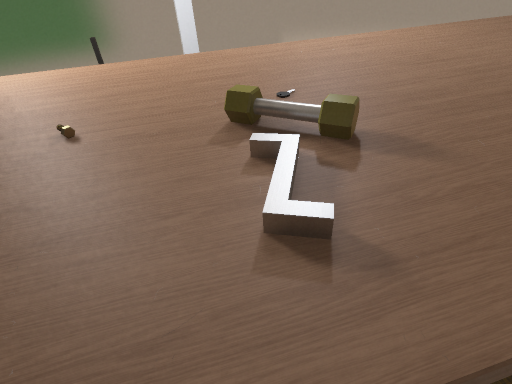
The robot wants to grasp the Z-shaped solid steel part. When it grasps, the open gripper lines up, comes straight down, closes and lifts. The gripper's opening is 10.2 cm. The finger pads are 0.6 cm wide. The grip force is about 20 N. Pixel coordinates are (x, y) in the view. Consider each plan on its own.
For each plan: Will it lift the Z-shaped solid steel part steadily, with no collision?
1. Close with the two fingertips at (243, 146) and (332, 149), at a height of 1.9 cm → No.
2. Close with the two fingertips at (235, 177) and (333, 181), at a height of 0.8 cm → Yes.
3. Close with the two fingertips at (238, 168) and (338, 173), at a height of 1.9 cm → Yes.
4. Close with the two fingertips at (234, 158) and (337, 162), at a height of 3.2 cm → No.
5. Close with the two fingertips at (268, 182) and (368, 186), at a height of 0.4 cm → Yes.
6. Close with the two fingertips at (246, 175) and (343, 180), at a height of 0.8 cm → Yes.
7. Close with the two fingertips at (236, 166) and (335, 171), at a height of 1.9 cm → Yes.
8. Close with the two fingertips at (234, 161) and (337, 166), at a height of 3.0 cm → No.
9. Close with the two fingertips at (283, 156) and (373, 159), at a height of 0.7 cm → No.
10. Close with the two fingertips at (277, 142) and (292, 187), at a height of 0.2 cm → No.
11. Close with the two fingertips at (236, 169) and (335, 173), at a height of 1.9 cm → Yes.
